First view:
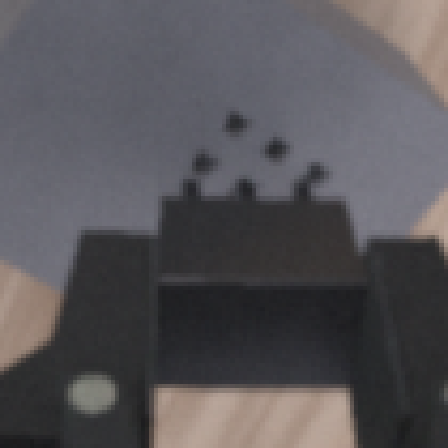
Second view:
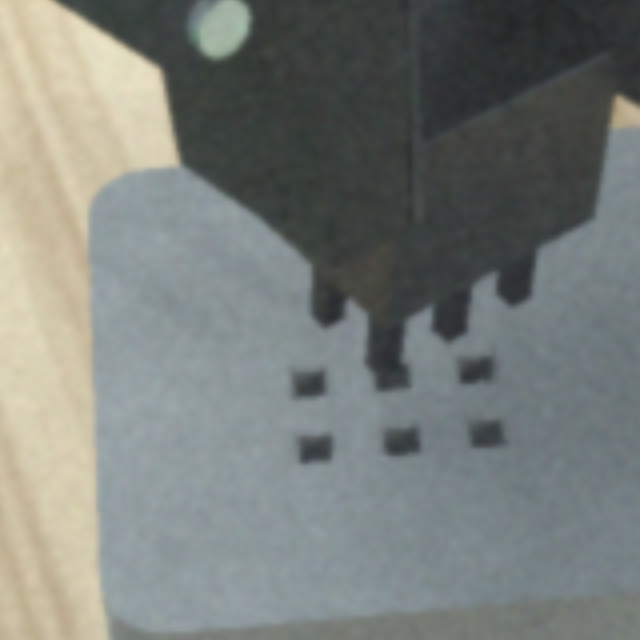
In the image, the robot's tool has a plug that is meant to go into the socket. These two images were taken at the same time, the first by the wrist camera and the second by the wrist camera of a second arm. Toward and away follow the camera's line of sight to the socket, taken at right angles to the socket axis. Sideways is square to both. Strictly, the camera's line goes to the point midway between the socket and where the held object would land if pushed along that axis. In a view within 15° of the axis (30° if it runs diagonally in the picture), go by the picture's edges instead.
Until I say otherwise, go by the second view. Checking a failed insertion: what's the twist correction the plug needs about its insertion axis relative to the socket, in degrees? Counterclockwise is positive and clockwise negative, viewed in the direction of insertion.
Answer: -34.3°

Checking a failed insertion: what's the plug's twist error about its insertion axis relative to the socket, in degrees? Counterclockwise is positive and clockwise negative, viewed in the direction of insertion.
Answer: 34.3°

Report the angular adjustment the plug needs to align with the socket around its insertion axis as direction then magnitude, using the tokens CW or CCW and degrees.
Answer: CW 34.3

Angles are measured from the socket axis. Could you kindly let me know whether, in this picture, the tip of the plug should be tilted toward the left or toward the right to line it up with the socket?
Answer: The tip should be tilted toward the right.

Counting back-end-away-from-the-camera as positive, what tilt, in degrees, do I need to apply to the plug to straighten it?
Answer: -3.4 degrees

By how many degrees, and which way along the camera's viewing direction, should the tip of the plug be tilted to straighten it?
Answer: 3.4° away from the camera

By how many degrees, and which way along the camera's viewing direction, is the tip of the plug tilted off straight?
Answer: 3.4° toward the camera

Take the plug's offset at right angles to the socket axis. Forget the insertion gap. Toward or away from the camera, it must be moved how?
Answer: Toward the camera

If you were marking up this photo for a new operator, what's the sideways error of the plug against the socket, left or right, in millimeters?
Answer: Right, 2.4 mm

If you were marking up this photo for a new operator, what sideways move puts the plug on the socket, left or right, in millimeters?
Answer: Left, 2.4 mm
